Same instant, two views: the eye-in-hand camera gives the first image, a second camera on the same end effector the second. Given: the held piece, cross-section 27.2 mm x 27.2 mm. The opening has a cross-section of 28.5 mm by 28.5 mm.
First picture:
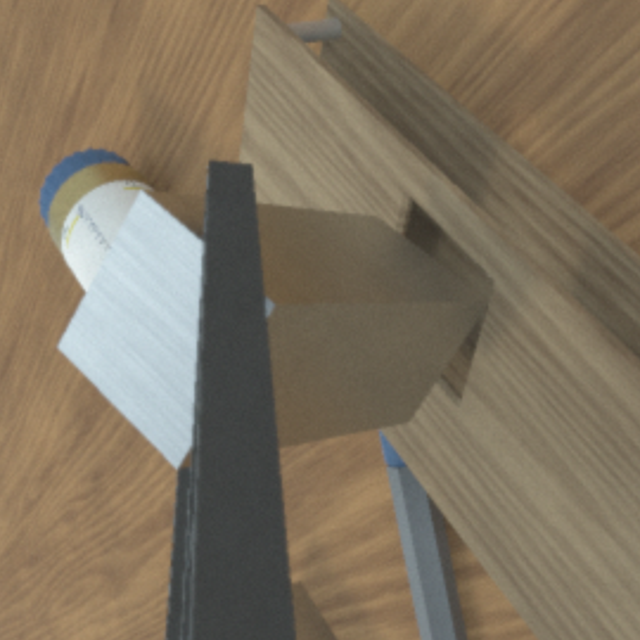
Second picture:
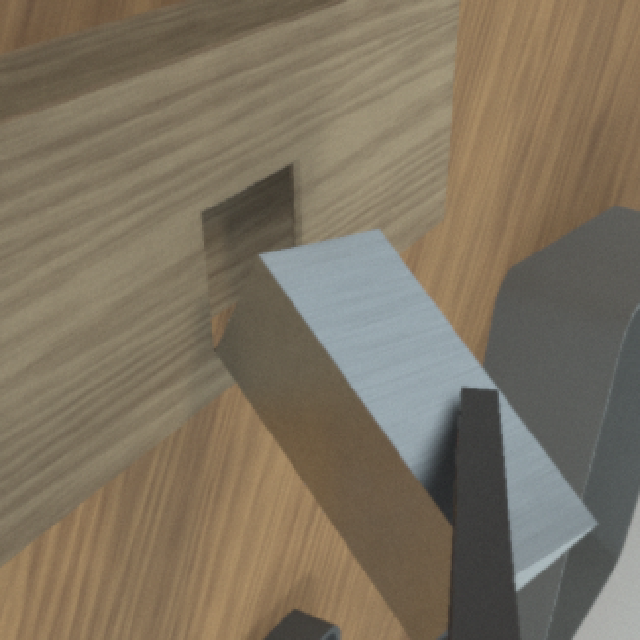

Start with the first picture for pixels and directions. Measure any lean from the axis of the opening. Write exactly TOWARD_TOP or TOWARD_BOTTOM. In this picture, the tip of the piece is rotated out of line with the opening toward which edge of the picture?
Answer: TOWARD_BOTTOM
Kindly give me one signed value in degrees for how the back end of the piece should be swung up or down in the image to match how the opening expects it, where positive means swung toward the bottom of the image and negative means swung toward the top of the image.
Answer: +5.2°
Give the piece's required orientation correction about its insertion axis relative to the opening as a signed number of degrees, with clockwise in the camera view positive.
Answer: -1.7°
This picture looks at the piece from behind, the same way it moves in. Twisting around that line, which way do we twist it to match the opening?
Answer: Counterclockwise.
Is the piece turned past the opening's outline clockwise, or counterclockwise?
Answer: clockwise
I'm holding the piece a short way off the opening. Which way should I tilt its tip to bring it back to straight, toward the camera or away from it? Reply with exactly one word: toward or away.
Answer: toward
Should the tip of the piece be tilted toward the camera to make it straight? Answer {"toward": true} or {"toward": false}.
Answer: {"toward": true}
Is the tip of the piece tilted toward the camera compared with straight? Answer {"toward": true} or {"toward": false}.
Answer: {"toward": false}
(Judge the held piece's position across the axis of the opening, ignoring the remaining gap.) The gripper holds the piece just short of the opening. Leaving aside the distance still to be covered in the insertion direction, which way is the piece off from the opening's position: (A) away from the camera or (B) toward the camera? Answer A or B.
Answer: B
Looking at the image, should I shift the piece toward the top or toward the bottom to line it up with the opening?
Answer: Shift it toward the top of the image.
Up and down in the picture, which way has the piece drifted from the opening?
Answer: Down
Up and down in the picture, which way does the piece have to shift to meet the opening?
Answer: Up
